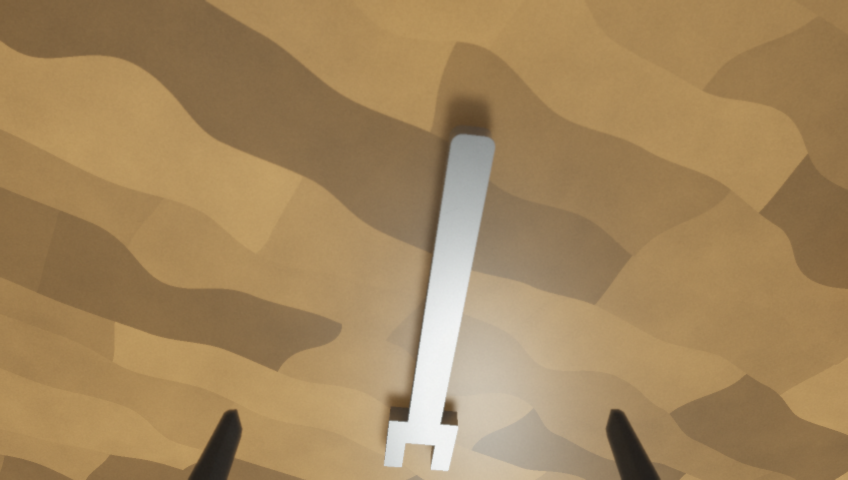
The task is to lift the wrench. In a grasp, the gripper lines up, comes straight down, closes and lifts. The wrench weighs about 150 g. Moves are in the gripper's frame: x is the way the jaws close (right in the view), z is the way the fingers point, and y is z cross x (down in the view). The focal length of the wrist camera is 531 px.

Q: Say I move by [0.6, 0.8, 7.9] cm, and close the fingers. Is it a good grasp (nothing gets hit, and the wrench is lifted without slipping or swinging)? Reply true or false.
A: true

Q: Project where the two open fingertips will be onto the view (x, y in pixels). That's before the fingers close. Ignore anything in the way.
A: [329, 249] and [554, 249]

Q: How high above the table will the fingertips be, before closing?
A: 0.5 cm
